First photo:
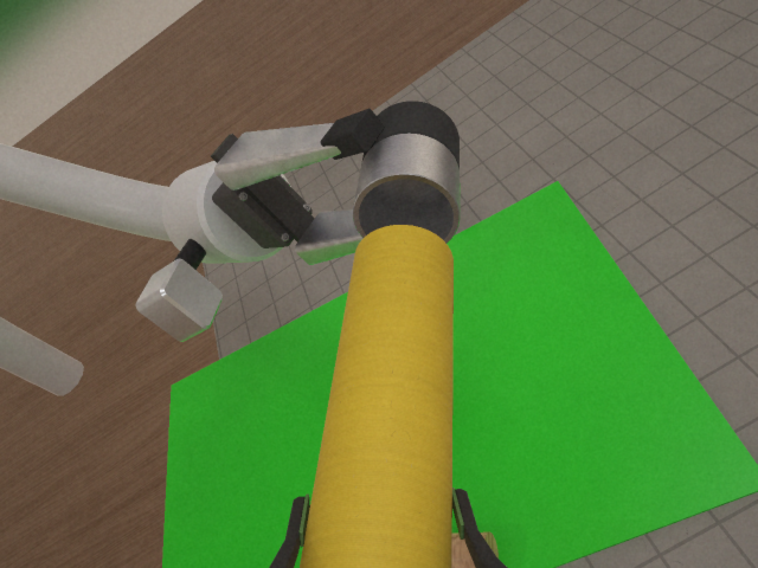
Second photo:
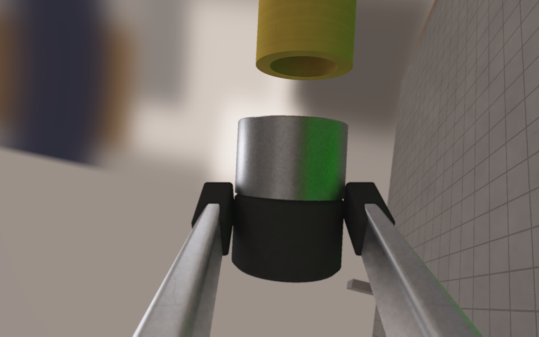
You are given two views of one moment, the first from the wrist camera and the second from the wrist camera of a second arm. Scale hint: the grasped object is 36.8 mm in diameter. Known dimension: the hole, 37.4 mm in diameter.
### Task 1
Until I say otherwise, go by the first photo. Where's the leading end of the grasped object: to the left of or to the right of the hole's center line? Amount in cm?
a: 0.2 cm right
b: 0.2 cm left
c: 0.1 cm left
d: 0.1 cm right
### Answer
d
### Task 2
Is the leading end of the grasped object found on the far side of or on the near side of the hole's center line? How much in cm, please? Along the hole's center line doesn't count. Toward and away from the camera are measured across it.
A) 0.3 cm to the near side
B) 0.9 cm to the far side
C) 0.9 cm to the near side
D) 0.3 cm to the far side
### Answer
D
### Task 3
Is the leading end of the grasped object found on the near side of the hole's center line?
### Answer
No
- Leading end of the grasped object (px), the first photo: [403, 262]
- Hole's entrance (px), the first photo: [405, 218]
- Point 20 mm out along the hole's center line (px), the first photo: [402, 253]
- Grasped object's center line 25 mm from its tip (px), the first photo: [399, 313]
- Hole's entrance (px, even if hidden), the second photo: [292, 123]
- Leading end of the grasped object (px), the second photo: [303, 67]
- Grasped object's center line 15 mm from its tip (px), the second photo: [305, 28]
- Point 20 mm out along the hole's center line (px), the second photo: [295, 72]
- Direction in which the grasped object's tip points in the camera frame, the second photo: [-0.05, 1.00, 0.01]
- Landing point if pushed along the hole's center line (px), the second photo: [300, 123]
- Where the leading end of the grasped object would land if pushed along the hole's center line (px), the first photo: [407, 224]
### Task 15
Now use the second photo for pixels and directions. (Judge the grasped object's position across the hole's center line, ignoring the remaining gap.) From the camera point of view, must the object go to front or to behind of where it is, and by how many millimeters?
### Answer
To behind, 1 mm
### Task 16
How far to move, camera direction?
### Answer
1 mm away from the camera.
